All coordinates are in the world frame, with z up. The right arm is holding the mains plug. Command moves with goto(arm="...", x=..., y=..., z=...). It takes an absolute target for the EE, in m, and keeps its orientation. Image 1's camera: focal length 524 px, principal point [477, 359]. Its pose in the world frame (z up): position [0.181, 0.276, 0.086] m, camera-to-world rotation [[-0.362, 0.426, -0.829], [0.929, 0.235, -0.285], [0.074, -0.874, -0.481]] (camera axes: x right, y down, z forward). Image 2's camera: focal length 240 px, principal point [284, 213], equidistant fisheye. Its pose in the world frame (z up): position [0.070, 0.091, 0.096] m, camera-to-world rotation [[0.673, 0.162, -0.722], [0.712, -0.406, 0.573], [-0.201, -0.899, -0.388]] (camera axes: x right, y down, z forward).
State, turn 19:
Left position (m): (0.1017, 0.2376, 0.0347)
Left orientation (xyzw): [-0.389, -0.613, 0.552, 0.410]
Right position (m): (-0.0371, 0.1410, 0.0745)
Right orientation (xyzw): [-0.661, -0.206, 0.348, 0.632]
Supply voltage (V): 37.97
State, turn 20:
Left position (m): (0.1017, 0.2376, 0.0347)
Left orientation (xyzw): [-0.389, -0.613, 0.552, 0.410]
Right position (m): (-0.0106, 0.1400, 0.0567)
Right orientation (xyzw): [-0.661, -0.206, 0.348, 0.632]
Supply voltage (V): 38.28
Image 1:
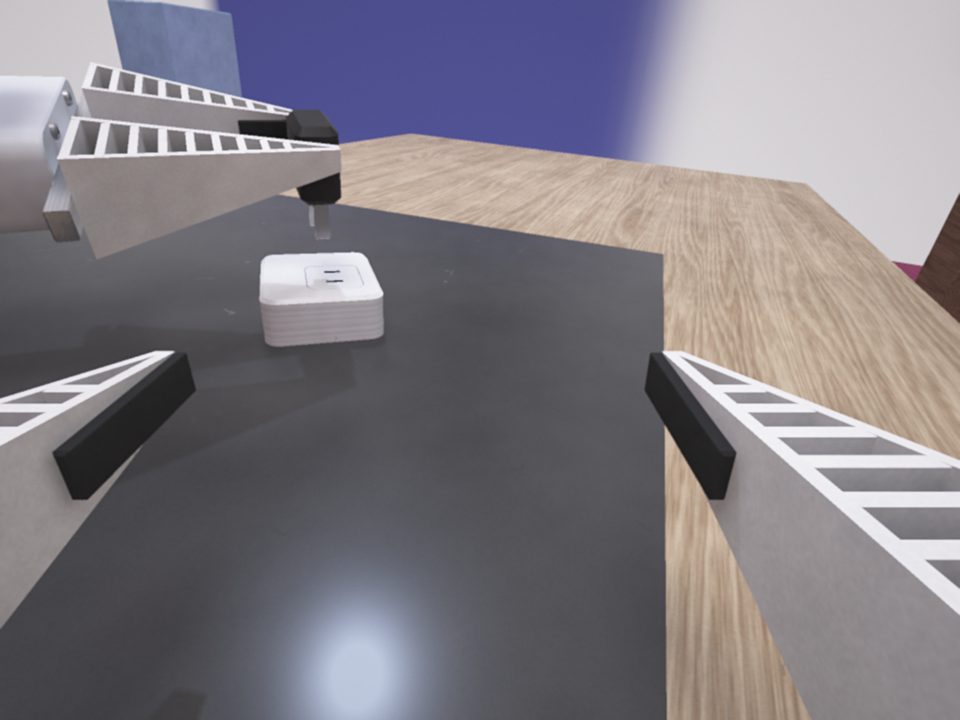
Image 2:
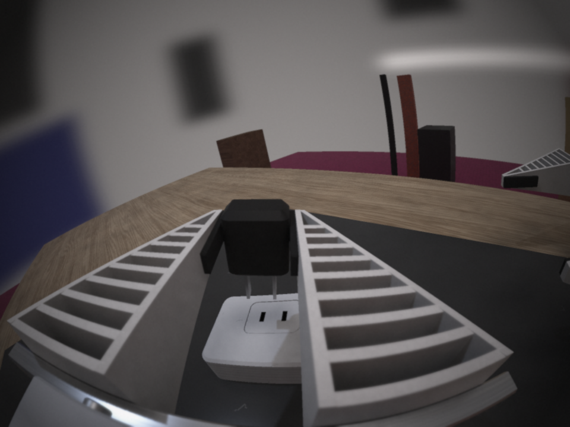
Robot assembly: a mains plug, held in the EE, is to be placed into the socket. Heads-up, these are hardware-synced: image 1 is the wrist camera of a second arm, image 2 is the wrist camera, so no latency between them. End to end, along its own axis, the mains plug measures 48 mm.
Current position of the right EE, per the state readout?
(-0.0106, 0.1400, 0.0567)
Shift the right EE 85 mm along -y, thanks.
goto(arm="right", x=-0.0106, y=0.0550, z=0.0567)
